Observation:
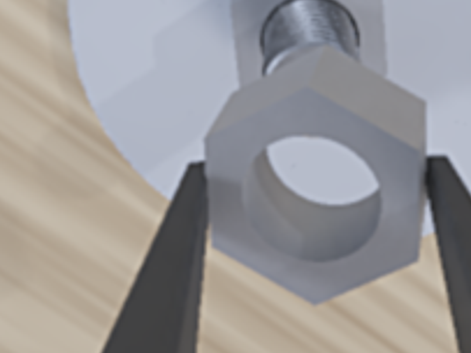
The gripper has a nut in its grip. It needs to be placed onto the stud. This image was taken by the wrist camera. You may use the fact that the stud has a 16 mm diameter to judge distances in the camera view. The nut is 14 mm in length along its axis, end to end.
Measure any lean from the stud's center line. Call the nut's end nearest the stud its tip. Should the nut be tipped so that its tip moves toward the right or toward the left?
Its tip should move toward the left.
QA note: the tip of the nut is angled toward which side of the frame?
Right
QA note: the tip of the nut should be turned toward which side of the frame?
Left
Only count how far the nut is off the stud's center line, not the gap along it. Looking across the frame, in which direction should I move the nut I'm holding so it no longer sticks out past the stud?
To the left.
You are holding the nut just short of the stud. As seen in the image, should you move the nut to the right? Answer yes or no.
No
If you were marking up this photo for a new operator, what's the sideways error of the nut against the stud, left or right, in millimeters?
Right, 1.5 mm
